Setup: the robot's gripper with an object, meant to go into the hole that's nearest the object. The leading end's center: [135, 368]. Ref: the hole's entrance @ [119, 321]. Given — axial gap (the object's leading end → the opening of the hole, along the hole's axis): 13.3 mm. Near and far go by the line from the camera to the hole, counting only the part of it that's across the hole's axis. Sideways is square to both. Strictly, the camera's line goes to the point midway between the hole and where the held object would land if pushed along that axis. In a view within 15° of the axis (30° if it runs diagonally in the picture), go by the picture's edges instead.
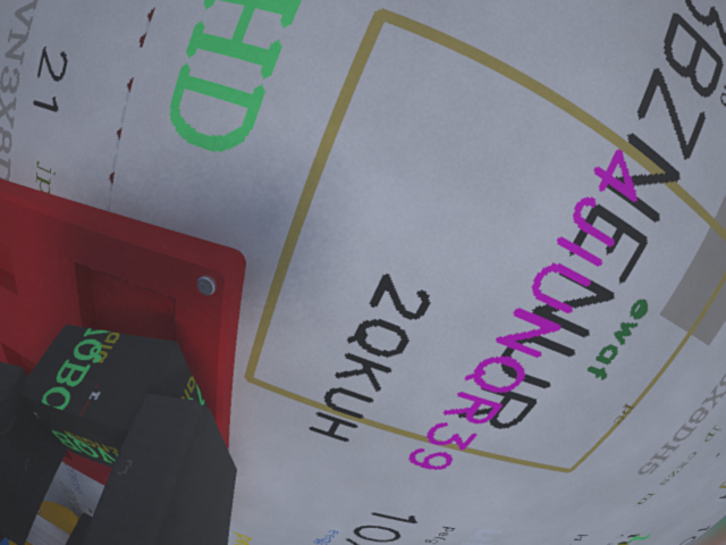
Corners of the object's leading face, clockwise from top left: [66, 323], [177, 341], [209, 409], [106, 388]
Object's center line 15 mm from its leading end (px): [107, 421]
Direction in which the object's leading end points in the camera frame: [0.06, -0.59, 0.81]
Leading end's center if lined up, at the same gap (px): [91, 349]
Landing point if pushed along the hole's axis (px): [161, 337]
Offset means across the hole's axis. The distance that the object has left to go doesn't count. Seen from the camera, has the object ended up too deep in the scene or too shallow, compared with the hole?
Too shallow
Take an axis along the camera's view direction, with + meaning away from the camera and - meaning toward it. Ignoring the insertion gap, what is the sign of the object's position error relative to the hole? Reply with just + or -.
-
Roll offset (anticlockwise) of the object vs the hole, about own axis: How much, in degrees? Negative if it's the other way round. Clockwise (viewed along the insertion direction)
14
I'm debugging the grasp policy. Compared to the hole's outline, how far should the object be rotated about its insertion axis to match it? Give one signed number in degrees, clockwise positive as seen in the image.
14°
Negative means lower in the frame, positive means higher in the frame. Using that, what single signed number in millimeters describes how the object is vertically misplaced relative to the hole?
-11.0 mm
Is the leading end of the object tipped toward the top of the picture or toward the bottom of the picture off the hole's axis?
Up
